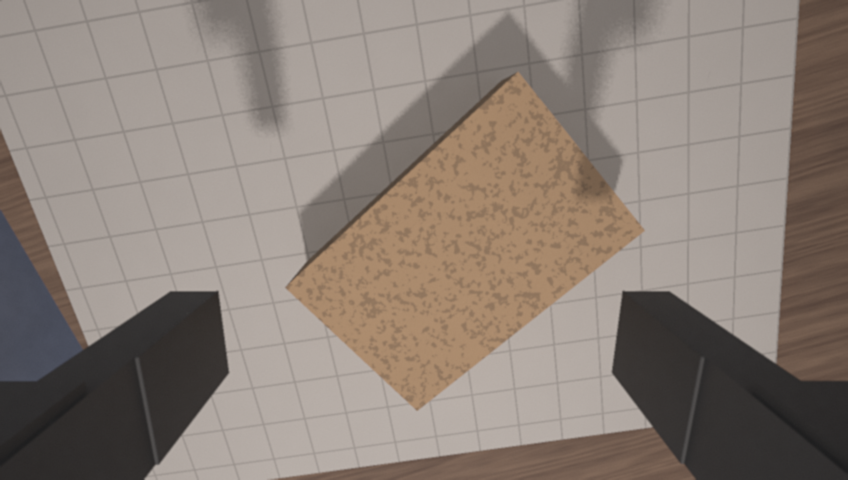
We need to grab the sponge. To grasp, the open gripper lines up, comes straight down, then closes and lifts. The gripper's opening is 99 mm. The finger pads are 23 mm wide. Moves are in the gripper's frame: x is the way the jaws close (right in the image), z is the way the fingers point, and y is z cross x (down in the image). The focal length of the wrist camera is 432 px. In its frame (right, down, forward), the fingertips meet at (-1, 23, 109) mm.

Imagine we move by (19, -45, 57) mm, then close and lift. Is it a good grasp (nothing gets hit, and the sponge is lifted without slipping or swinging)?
No

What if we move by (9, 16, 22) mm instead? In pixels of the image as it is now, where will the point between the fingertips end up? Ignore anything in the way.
(448, 345)

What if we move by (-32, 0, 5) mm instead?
(297, 324)

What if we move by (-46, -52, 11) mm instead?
(234, 120)

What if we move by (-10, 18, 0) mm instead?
(381, 395)

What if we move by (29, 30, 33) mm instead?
(506, 366)

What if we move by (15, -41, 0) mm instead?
(484, 170)

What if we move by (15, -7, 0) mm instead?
(480, 308)

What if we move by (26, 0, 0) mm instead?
(522, 332)
